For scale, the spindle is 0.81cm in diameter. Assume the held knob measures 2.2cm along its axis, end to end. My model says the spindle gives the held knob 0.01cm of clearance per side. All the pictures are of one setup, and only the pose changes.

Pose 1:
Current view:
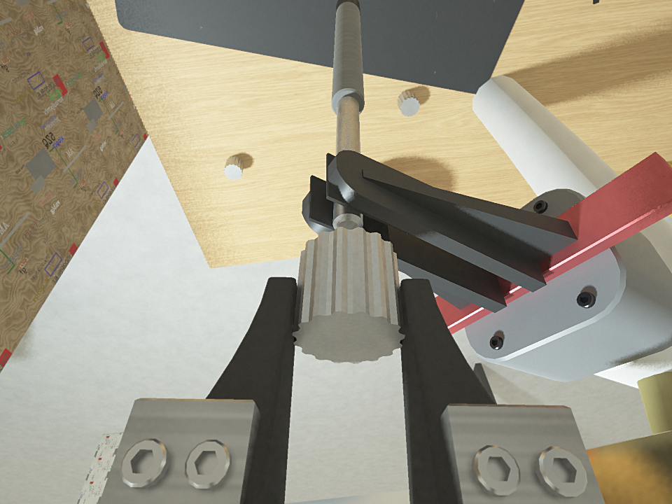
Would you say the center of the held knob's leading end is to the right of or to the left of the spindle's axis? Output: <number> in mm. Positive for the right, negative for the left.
0
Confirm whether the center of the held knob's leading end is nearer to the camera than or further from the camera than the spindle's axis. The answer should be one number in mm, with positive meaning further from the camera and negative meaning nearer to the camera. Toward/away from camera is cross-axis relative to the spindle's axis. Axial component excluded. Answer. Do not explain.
0
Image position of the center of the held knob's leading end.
(348, 259)

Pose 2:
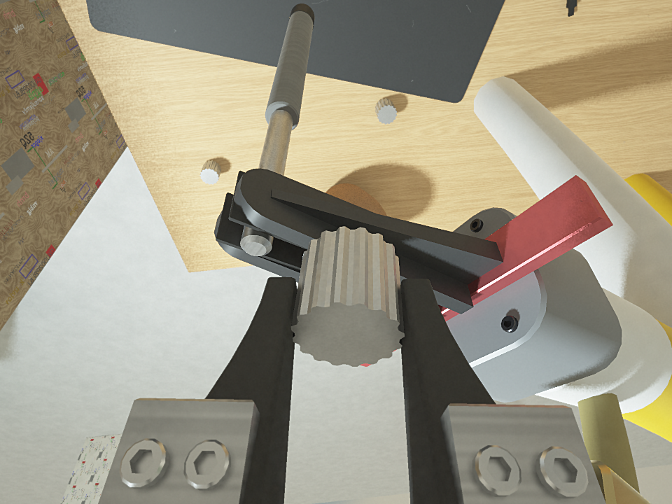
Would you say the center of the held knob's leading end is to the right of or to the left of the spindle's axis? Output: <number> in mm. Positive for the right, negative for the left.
+24
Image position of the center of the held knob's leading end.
(350, 262)

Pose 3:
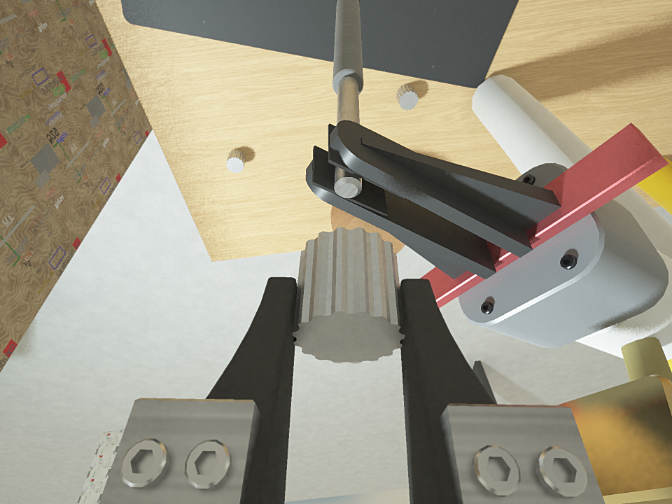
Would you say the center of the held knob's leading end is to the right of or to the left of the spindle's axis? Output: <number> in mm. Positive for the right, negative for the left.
0
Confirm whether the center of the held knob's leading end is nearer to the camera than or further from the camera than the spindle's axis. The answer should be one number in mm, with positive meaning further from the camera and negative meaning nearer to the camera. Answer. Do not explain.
0
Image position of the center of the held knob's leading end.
(348, 259)

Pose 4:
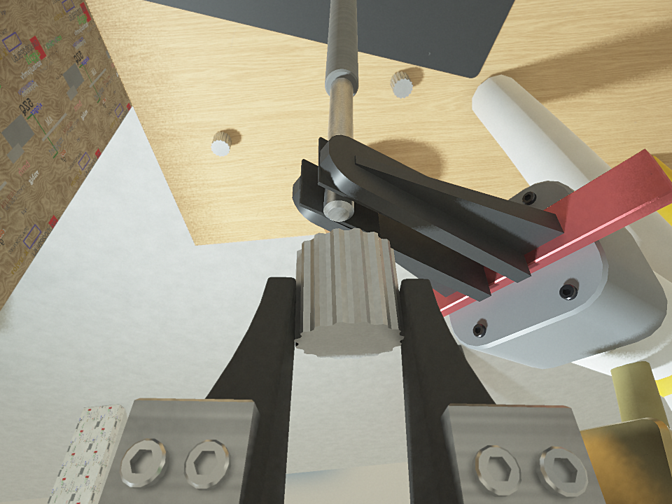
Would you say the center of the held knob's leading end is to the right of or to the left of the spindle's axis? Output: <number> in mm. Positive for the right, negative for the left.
+2
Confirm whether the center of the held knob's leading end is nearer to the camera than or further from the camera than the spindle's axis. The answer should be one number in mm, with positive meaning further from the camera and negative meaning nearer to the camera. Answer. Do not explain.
+1
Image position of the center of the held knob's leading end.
(344, 256)
